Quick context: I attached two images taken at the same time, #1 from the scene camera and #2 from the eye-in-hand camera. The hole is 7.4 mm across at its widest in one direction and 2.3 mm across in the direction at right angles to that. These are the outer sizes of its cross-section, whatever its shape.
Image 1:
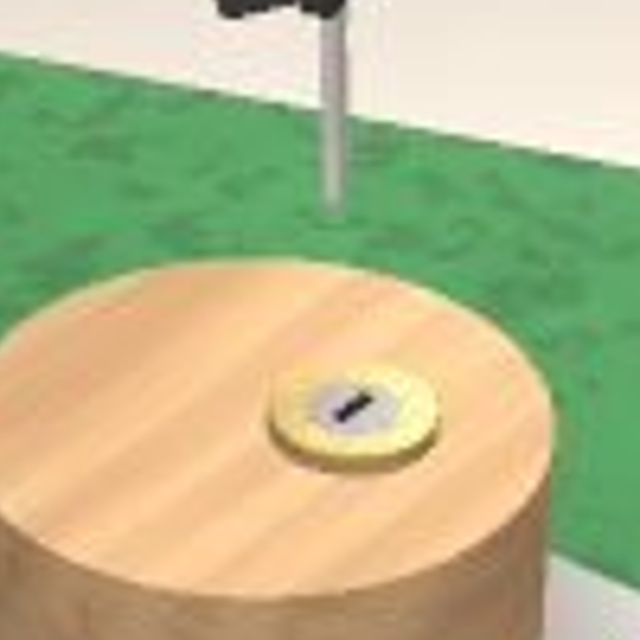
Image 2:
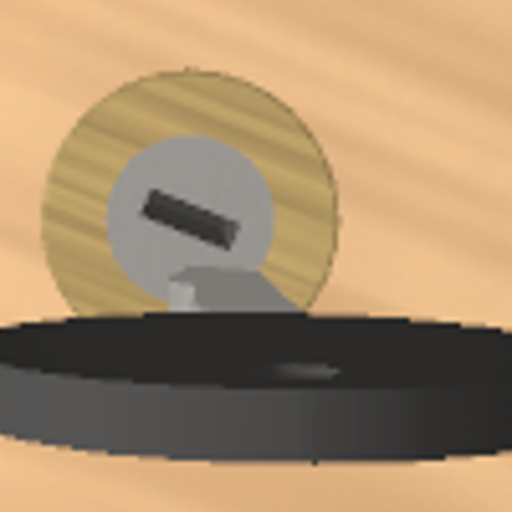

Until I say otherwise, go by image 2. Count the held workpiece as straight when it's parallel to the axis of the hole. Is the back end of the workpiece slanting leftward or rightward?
It slants rightward.
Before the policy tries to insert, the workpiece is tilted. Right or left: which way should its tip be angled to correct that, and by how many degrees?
Right, 3.8 degrees
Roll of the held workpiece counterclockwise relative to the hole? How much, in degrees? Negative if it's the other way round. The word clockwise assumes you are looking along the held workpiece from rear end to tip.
+21.1
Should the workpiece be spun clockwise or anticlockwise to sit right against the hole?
clockwise
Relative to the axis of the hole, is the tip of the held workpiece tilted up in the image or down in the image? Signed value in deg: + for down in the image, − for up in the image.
-1.2
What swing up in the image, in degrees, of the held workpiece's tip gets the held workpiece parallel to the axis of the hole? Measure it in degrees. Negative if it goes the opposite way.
-1.2
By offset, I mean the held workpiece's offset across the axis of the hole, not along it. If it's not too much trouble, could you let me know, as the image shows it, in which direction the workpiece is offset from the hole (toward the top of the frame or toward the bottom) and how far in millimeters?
Toward the bottom of the frame, 2 mm
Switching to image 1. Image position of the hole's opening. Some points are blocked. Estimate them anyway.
(353, 407)
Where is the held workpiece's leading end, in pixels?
(339, 205)
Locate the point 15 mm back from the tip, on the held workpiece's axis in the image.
(337, 107)
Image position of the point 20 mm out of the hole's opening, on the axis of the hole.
(356, 280)
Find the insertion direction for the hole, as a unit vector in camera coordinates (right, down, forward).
[0.00, 0.84, 0.55]
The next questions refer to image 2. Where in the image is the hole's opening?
(190, 219)
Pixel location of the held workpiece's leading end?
(200, 282)
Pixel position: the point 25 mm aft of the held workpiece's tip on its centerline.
(234, 327)
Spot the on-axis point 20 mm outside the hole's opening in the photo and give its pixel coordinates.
(190, 234)
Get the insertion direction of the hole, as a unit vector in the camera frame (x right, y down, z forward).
[-0.01, 0.00, 1.00]
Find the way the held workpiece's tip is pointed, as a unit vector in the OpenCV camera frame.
[-0.07, -0.02, 1.00]
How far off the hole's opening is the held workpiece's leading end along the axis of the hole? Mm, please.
31 mm
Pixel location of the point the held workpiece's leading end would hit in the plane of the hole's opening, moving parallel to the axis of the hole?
(198, 251)
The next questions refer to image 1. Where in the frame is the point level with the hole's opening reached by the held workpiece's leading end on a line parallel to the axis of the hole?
(334, 407)
